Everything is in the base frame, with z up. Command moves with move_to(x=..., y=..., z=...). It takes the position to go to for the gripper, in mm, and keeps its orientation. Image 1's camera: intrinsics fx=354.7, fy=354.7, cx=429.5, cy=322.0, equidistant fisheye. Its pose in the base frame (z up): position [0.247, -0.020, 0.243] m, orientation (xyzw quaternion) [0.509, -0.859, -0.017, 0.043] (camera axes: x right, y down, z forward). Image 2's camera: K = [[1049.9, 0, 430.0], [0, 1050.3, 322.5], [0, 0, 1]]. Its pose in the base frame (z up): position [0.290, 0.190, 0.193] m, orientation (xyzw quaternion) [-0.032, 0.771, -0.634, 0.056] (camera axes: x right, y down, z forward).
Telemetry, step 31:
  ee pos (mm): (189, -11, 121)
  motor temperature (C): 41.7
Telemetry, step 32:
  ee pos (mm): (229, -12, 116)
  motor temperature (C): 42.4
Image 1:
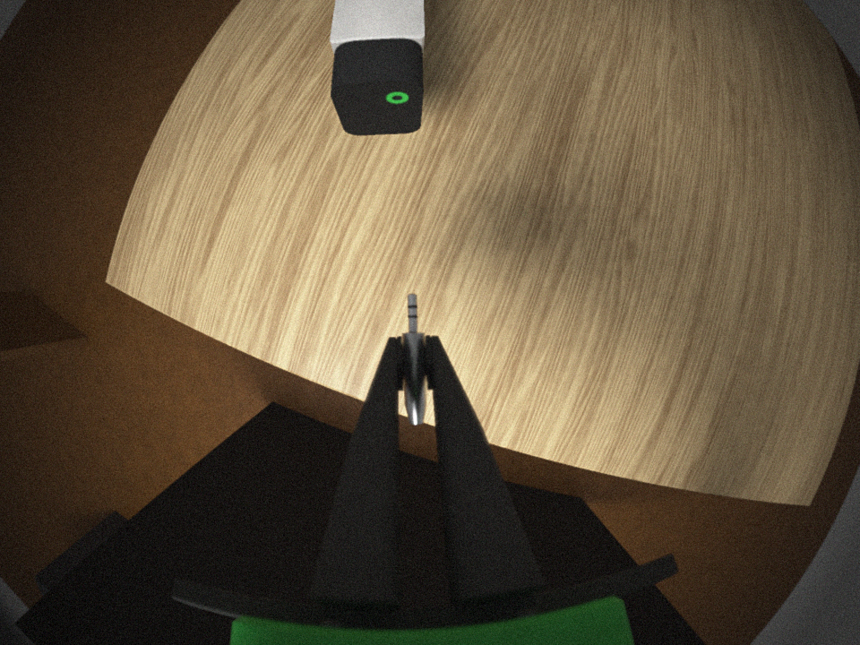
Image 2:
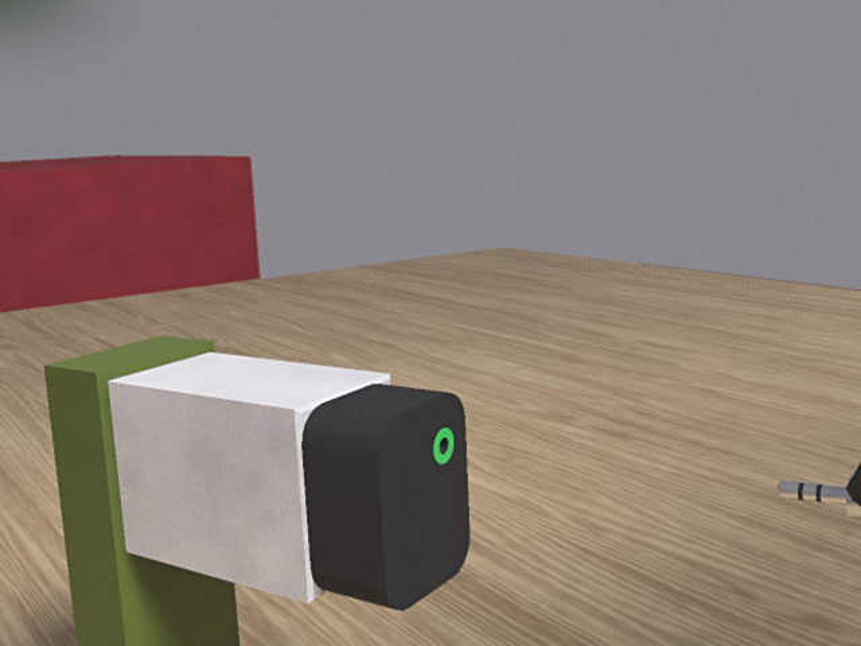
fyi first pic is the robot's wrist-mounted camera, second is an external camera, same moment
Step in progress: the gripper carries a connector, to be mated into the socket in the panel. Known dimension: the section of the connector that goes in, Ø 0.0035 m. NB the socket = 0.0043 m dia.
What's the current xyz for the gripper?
(229, -12, 116)
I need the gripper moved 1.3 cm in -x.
move_to(x=216, y=-12, z=116)
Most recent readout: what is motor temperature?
42.4 C
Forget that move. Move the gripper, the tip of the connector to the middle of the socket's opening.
move_to(x=301, y=-44, z=115)
